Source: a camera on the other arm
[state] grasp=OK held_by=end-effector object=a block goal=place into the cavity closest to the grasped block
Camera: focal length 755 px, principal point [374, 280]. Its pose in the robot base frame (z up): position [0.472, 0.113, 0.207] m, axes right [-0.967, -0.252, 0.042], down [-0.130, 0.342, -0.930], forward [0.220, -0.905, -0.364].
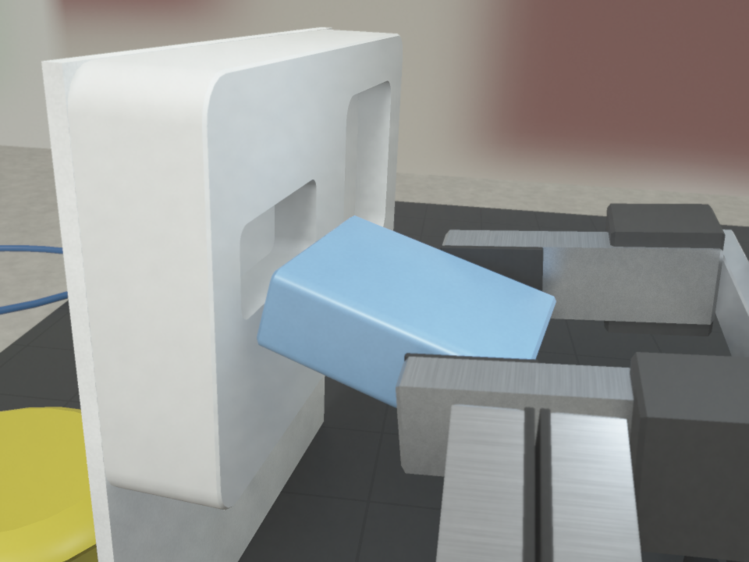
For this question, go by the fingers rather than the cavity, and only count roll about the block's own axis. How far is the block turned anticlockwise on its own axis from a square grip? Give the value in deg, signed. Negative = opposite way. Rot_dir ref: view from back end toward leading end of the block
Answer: -4
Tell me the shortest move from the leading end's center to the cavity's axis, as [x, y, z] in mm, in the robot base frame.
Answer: [0.0, -3.1, 6.4]
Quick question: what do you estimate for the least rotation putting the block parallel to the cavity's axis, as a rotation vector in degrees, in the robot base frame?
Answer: [0, 14, 5]
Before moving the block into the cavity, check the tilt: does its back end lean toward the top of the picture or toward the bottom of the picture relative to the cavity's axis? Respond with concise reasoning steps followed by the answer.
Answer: Leading end at [308, 273]
50 mm back along its center line: [485, 349]
If it were straight, that would be at [498, 299]
The difference has a component of 51.8 px toward the bottom of the picture
At about 4.01 px/mm, that's 51.8 / 4.01 = 12.9 mm
Its back end leans asin(12.9 / 50) = 15° that way, so its leading end points toward the top of the picture
Final answer: Down
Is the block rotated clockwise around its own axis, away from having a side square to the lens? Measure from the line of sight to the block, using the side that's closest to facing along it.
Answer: No
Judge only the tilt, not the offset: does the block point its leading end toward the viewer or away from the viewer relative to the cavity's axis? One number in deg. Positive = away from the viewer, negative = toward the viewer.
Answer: 0
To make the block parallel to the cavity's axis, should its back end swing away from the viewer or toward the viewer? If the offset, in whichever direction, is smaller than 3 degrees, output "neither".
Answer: neither
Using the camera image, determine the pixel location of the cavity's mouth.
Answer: [283, 243]
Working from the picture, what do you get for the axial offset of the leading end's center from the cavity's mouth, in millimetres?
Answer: 8.2 mm
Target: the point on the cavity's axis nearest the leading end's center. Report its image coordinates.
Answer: [312, 247]
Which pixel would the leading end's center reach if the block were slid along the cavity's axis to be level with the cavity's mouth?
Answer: [278, 269]
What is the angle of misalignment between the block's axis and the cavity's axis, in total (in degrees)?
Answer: 15 degrees
